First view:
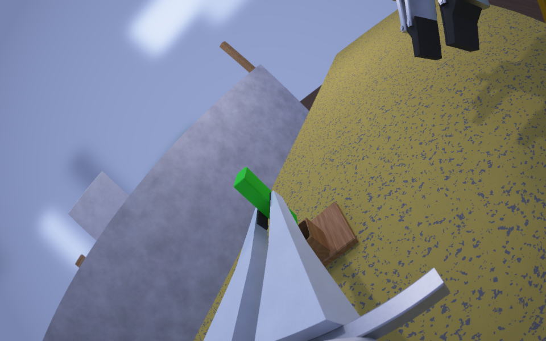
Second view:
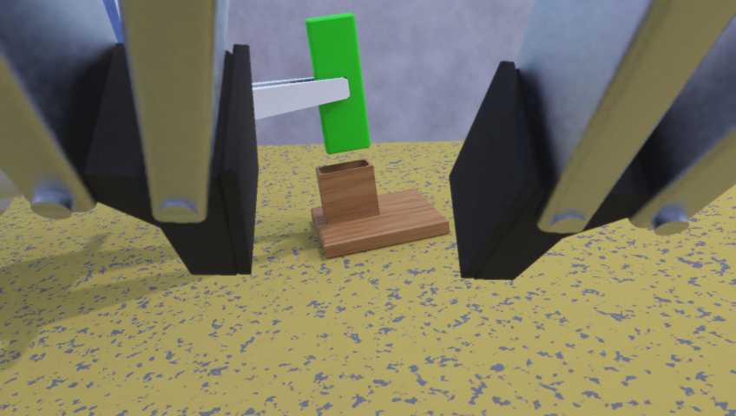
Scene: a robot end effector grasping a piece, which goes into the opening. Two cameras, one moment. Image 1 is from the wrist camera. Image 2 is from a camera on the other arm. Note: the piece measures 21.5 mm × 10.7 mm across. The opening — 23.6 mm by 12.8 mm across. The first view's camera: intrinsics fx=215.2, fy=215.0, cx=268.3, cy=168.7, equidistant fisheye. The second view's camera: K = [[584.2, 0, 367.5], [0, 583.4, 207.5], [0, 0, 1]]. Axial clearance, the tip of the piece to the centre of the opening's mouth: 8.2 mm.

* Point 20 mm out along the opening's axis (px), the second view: (337, 125)
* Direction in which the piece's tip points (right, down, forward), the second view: [0.12, 0.90, 0.41]
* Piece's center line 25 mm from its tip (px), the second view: (340, 97)
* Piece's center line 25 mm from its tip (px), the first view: (272, 207)
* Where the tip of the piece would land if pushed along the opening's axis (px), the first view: (299, 230)
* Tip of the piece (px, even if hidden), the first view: (292, 225)
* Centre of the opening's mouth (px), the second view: (343, 166)
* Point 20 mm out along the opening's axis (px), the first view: (285, 219)
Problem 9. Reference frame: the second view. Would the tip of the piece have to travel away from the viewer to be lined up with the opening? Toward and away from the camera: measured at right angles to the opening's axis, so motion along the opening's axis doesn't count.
No
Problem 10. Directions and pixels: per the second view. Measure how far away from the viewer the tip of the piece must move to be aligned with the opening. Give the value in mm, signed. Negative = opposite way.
-2
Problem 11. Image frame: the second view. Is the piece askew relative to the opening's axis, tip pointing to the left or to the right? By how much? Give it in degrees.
0°
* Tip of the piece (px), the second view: (347, 147)
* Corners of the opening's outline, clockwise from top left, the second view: (318, 167), (364, 159), (370, 165), (321, 174)
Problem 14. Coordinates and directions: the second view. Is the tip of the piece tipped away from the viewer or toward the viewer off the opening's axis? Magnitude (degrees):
5° away
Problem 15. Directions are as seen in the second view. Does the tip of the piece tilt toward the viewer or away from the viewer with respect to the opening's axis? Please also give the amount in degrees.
5° away
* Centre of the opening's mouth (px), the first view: (301, 232)
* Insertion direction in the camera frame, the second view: [0.13, 0.93, 0.34]
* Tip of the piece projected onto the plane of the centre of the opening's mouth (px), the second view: (350, 164)
